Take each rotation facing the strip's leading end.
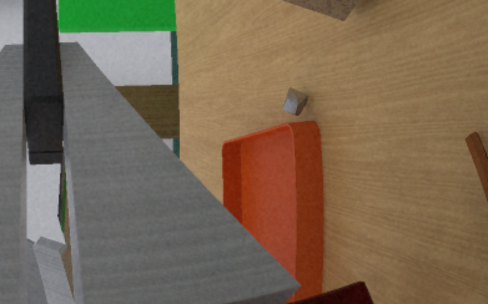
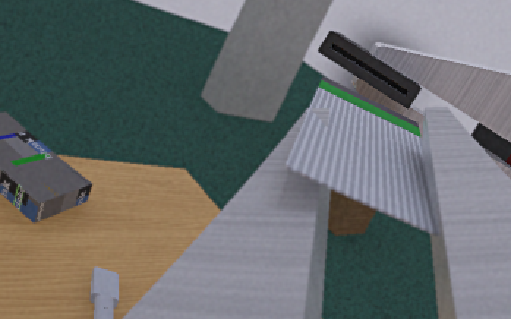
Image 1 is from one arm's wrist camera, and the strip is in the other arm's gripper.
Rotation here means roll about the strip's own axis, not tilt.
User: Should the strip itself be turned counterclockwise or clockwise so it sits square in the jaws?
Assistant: Clockwise
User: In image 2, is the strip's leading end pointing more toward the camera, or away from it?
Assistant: Away
